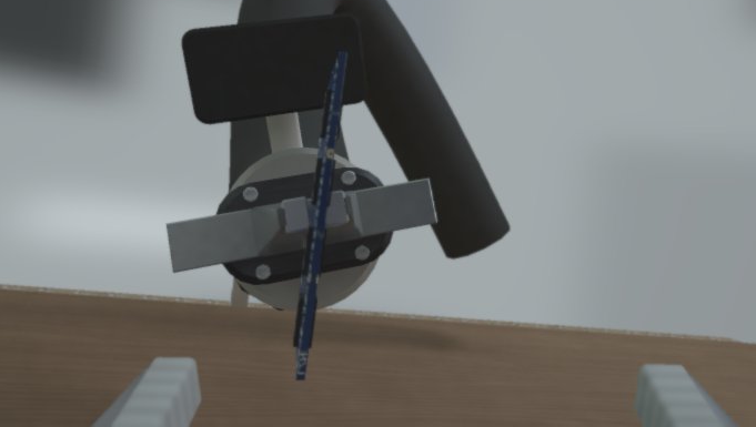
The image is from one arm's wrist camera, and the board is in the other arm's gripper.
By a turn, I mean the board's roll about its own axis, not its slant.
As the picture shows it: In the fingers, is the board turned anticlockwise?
No
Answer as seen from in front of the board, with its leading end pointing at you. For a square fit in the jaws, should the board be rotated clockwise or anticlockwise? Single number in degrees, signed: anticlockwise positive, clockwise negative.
17
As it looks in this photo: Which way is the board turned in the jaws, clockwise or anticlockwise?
Clockwise
